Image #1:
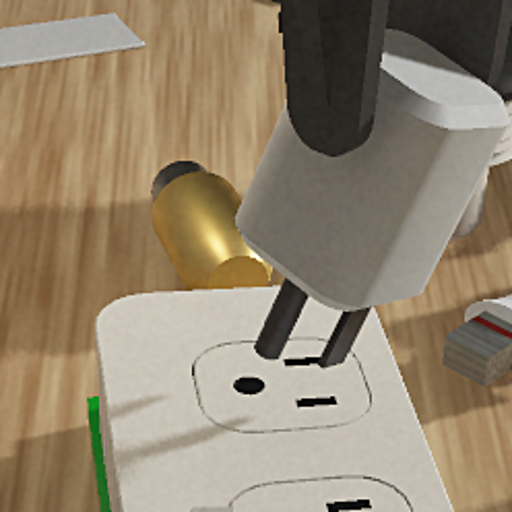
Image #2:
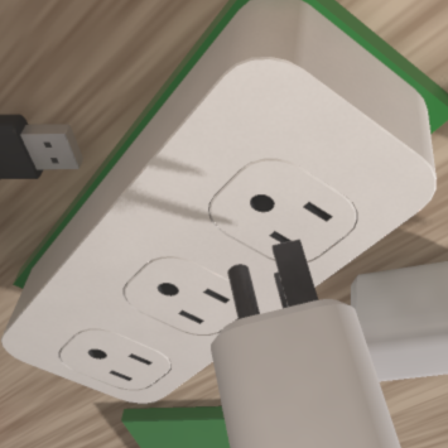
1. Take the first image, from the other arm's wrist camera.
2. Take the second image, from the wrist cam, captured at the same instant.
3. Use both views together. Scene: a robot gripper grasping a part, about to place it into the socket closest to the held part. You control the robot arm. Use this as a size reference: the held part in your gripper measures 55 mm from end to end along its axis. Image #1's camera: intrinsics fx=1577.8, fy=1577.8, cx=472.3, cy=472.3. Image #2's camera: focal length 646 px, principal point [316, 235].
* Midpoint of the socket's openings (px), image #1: [281, 383]
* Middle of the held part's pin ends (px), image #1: [286, 348]
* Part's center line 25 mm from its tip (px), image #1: [344, 226]
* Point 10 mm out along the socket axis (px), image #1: [283, 336]
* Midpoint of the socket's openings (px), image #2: [282, 215]
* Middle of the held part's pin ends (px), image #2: [263, 262]
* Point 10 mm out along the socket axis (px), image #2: [279, 248]
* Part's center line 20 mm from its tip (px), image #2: [285, 345]
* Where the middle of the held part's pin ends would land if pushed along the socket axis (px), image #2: [268, 226]
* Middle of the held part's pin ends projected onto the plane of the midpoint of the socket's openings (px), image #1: [284, 400]

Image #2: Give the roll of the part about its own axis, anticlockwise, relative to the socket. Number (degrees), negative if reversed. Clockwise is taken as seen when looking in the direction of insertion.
40

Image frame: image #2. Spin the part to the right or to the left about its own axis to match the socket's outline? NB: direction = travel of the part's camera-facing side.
Right

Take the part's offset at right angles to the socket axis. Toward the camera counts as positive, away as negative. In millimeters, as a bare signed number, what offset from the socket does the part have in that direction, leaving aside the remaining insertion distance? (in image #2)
-4

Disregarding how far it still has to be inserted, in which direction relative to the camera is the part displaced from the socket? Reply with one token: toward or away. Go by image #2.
away

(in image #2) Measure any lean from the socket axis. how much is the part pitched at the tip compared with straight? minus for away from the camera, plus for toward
+11°

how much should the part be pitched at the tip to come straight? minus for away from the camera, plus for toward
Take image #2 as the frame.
-11°

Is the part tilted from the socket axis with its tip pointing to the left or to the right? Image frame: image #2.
Left

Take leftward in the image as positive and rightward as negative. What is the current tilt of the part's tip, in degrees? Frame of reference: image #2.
19°

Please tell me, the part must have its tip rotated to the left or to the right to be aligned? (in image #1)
To the right.

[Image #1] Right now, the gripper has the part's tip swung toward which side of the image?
Left

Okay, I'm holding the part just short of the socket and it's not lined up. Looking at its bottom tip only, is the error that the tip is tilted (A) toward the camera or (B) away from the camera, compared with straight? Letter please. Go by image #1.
A

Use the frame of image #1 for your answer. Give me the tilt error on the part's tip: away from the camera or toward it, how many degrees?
Toward the camera, 6°
